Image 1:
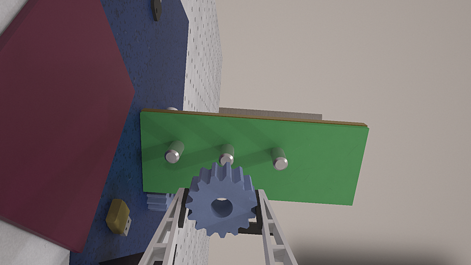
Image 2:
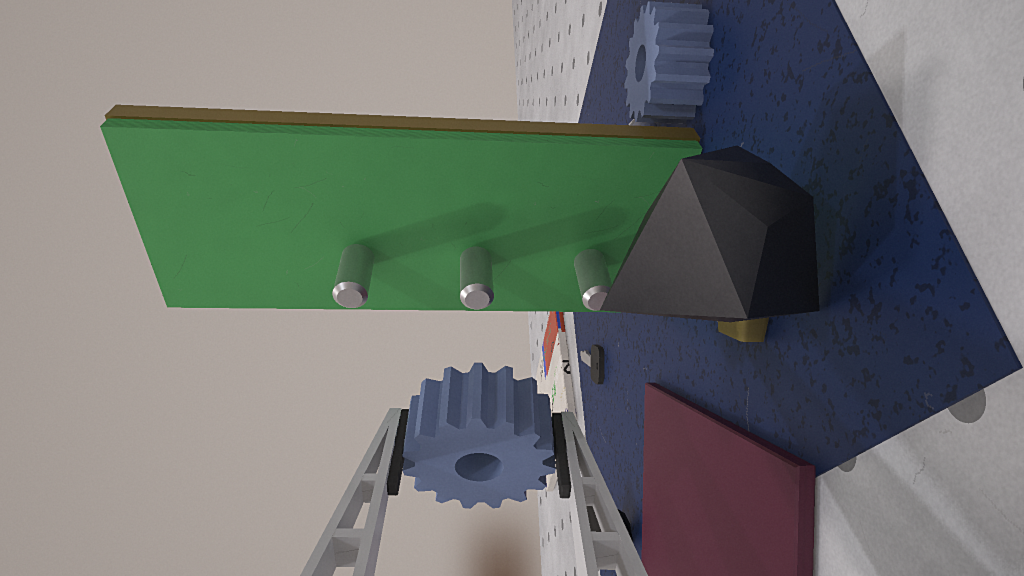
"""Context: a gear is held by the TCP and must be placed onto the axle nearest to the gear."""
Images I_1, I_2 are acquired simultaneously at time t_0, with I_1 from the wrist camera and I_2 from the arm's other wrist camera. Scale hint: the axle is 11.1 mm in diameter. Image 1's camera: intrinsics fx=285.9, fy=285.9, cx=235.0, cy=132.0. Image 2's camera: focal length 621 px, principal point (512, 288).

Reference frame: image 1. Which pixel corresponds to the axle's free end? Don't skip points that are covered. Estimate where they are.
(225, 161)

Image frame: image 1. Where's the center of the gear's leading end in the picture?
(222, 191)

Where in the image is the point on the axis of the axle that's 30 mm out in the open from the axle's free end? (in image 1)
(223, 180)

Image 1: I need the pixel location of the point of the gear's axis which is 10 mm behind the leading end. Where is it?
(221, 200)

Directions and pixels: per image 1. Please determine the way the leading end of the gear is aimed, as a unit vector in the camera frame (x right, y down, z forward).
[-0.03, -0.31, 0.95]

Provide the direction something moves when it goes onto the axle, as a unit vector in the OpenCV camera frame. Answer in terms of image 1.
[0.02, -0.31, 0.95]

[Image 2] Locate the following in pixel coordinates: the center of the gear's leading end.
(480, 411)

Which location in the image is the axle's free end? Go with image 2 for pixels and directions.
(477, 299)

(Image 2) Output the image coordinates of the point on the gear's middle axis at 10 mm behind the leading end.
(479, 442)

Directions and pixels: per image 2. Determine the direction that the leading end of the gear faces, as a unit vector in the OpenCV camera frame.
[-0.01, -0.64, 0.77]

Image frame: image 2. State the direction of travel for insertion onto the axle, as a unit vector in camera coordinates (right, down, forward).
[-0.07, -0.64, 0.77]

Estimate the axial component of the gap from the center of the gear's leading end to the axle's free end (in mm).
45.6

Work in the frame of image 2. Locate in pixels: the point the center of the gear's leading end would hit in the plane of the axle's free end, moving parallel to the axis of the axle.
(477, 301)

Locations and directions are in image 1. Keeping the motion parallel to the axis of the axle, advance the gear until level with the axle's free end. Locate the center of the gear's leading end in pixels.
(226, 160)

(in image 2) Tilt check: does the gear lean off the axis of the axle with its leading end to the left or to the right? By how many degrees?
3° right

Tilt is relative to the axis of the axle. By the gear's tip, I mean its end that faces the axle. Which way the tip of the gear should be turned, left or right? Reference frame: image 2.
It should be turned to the left.

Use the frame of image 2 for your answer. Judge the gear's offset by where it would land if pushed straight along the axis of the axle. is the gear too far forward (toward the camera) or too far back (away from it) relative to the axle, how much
too far back, 0.8 mm

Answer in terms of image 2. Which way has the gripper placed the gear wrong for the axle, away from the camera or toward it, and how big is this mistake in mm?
Away from the camera, 0.8 mm.

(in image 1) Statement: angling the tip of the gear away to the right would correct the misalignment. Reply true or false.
true

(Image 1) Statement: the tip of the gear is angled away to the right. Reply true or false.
false
